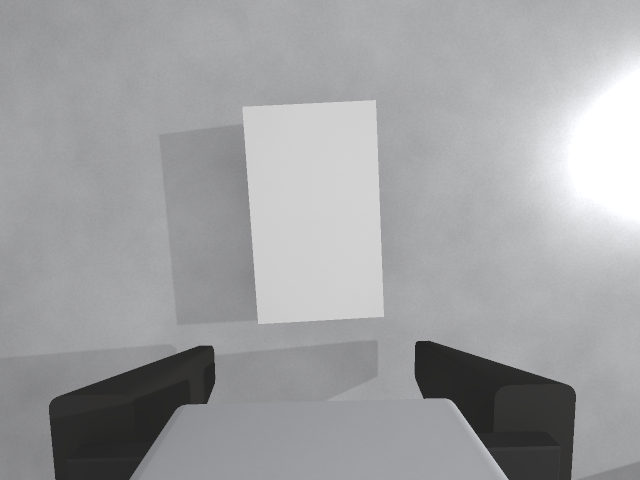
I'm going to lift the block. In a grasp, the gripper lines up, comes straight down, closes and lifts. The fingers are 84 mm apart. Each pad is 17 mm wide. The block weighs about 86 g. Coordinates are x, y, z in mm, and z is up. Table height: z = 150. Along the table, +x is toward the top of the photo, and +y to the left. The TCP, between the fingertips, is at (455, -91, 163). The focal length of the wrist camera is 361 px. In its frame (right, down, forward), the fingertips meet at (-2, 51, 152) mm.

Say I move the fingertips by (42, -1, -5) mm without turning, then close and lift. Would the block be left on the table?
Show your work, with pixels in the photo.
Open fingertips: (216, 264) and (415, 260)
Their height above the table: 8 mm
Way in: clear.
The fingers overlap it by 17 mm from their tips.
Width at the pads: 48 mm
Once gripped, the pads press on it head-on.
Weight: about 86 g
Center of mass: (315, 214), 21 mm horizontally from the middle of where it's gripped
The pads can hold that.
Answer: No
